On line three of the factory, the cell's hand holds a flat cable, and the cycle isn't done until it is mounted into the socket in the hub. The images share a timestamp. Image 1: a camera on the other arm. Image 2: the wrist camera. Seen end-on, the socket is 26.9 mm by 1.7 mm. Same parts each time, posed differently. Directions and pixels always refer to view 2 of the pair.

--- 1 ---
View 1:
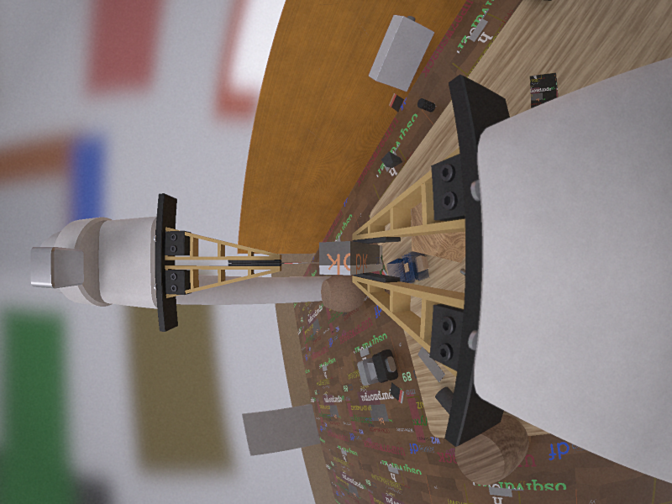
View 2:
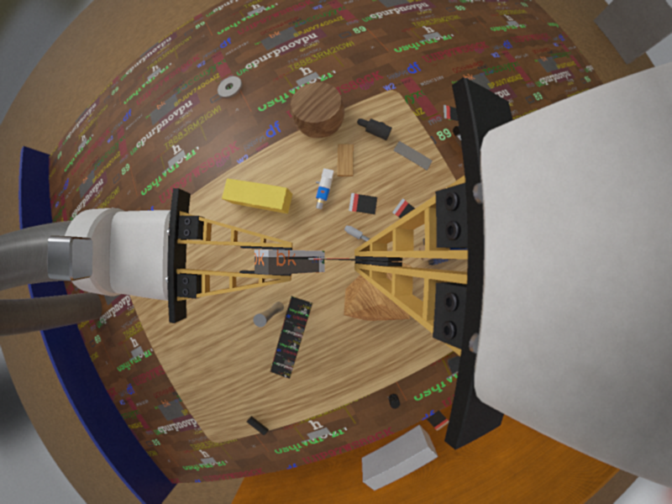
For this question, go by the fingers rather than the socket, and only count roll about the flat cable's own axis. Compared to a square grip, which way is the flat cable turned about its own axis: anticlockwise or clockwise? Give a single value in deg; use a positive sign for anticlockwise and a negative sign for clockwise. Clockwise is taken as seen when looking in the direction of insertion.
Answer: 0

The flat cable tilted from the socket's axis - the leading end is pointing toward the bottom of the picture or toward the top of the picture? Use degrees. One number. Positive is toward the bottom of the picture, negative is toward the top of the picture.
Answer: 0

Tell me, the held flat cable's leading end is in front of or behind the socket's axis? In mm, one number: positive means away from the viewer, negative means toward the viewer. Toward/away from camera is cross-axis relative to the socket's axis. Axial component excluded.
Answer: 0.0

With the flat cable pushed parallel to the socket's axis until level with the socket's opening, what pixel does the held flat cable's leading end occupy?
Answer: [301, 258]

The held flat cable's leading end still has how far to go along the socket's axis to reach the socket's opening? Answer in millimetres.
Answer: 21.1 mm

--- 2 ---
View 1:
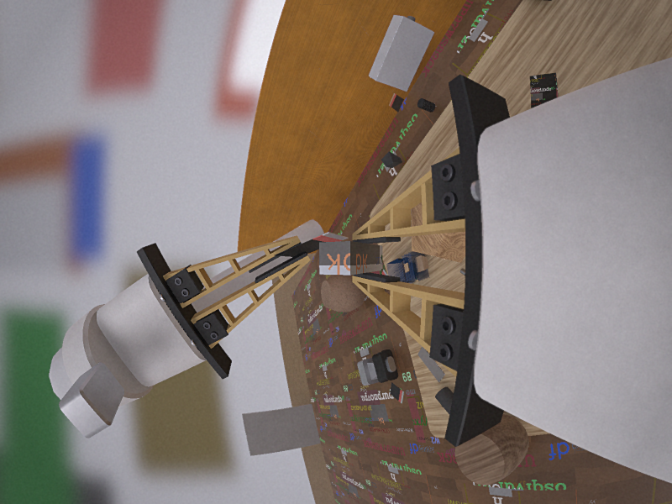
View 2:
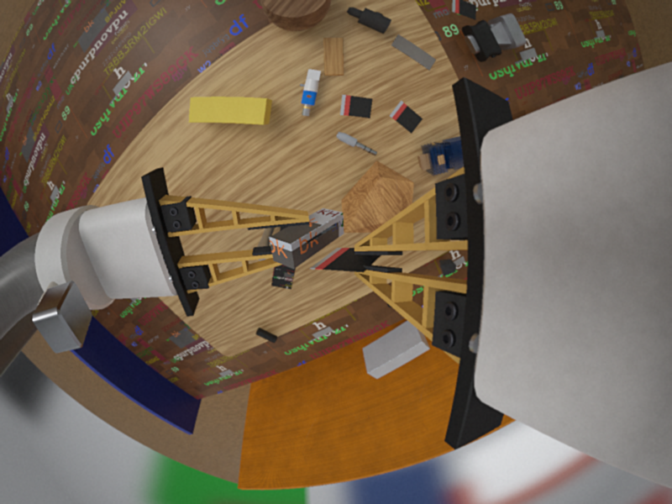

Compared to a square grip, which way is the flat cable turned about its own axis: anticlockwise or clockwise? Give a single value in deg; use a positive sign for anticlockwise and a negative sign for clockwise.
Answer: 28

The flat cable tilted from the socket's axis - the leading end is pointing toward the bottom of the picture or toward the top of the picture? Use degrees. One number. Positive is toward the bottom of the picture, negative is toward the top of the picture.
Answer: 13

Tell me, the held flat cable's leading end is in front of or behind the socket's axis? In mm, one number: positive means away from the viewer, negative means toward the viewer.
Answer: 7.6

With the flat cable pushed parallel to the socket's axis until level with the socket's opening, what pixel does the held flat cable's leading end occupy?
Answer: [322, 257]

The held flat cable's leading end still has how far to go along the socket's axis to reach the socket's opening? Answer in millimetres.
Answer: 1.3 mm

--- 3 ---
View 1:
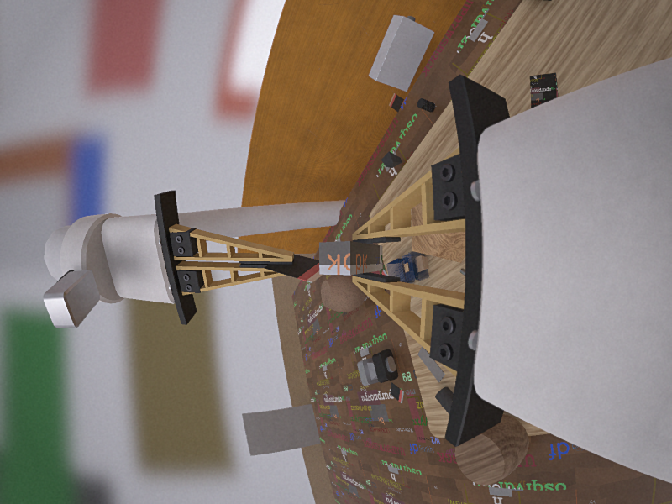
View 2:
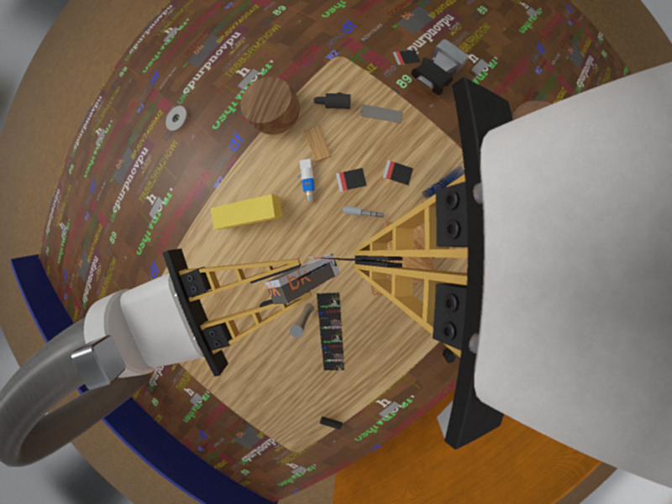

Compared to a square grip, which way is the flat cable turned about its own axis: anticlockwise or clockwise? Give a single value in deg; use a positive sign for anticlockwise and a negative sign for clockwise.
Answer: -4

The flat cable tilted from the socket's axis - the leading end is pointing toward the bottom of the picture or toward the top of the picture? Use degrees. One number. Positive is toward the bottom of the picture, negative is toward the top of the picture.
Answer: -11

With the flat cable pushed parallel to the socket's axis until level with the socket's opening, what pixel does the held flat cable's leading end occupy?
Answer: [311, 262]

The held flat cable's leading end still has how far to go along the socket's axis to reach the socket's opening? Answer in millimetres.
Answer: 12.7 mm

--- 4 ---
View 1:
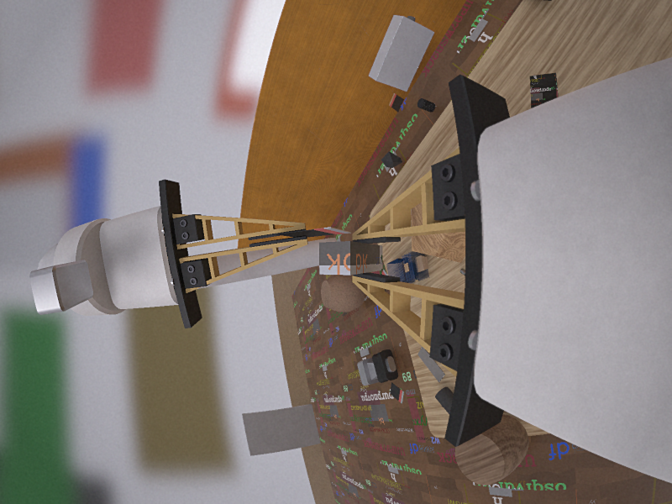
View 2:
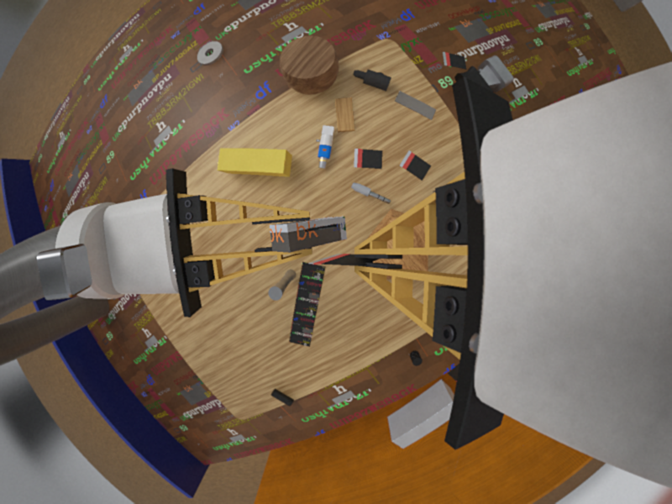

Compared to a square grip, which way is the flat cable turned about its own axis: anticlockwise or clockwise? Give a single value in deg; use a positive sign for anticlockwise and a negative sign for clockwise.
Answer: 12

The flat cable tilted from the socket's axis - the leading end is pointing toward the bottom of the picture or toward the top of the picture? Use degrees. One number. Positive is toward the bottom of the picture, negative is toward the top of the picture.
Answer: 2

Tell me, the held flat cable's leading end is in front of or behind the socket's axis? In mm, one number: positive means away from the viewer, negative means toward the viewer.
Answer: 2.5

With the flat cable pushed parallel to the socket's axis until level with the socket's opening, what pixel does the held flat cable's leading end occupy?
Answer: [324, 258]

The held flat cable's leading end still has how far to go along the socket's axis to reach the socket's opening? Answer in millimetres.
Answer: 0.2 mm

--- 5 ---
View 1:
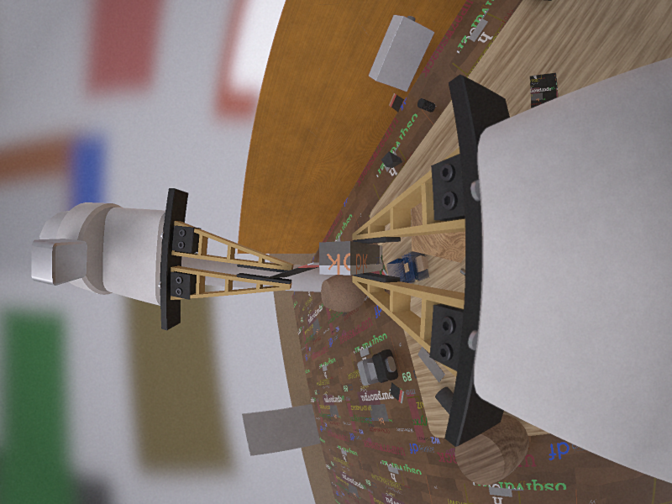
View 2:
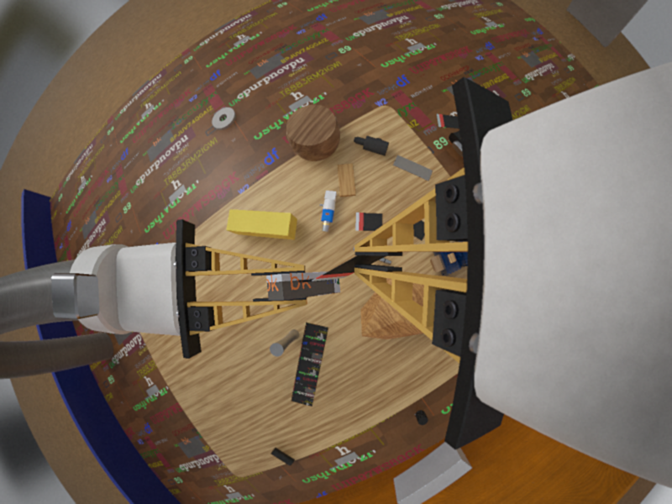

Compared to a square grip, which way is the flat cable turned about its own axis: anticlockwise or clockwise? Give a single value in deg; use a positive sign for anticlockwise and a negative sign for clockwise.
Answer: 1

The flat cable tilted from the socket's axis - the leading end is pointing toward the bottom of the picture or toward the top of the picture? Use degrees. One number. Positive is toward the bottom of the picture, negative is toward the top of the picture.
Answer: 16

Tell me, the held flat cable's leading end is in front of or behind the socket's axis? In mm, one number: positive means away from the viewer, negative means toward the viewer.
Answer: 0.0

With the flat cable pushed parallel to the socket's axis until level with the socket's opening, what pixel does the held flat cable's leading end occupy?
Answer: [315, 280]

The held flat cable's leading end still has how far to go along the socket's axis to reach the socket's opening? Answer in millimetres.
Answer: 11.8 mm
